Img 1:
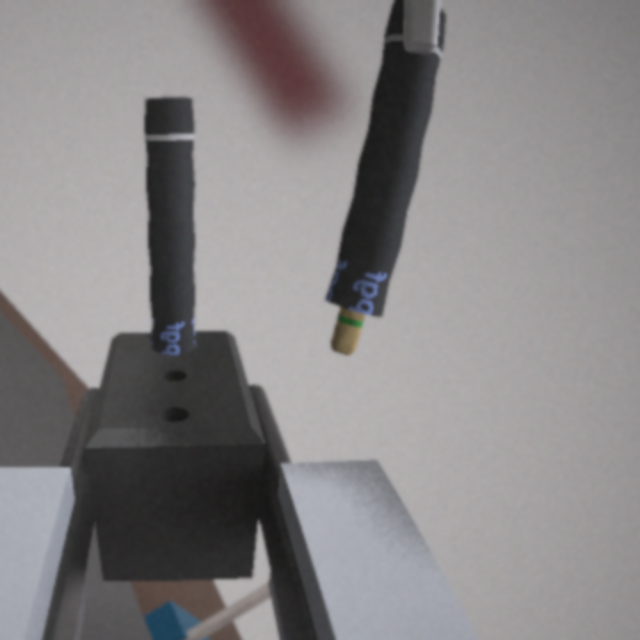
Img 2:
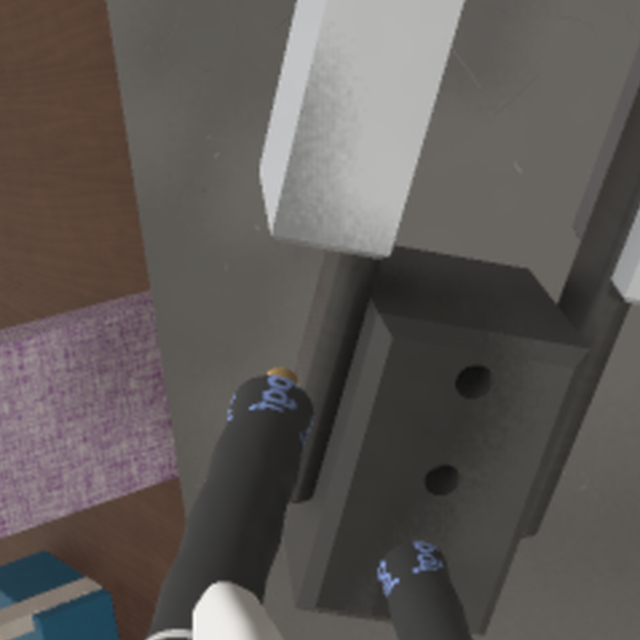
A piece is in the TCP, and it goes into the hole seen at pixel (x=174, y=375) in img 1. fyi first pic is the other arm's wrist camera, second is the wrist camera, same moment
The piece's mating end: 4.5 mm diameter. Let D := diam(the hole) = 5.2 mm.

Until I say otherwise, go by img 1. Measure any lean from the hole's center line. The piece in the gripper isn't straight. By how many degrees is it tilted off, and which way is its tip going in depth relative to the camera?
10°, tip toward the camera
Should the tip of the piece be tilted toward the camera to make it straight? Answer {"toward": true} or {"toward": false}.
{"toward": false}
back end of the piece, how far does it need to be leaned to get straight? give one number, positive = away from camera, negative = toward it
-10°
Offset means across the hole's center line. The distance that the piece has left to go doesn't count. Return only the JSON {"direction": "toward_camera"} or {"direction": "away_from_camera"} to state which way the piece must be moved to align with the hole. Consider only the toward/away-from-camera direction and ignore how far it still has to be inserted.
{"direction": "away_from_camera"}
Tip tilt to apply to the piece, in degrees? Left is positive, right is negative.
-11°
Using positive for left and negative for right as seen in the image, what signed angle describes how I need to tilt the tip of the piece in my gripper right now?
-11°
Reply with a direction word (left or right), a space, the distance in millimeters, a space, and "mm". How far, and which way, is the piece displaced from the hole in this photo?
right 30.3 mm
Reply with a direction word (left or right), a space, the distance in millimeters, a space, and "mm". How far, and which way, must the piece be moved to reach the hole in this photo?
left 30.3 mm
